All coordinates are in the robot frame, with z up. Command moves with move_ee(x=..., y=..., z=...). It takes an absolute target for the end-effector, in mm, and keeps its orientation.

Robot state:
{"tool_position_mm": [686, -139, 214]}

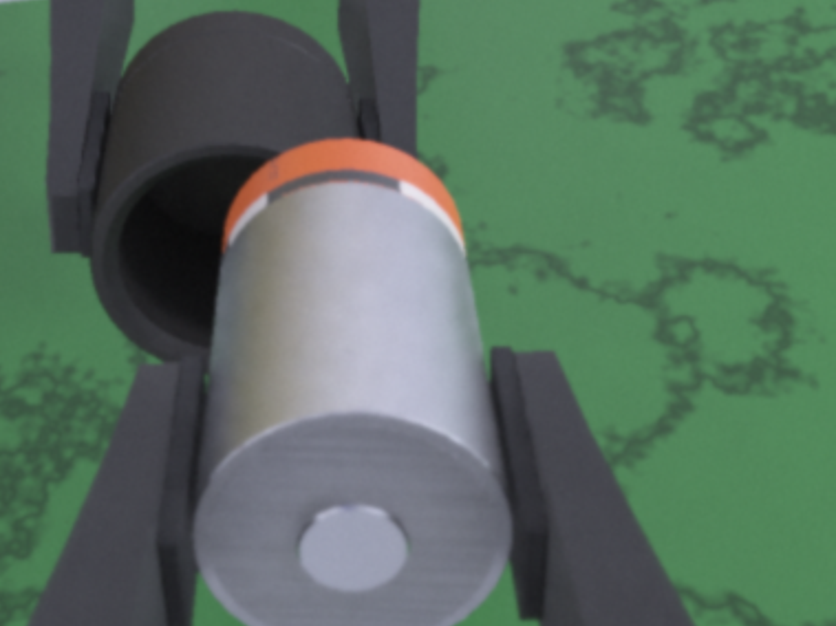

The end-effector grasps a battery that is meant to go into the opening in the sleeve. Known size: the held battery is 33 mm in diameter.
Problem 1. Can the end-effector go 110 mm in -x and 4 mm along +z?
move_ee(x=576, y=-139, z=218)
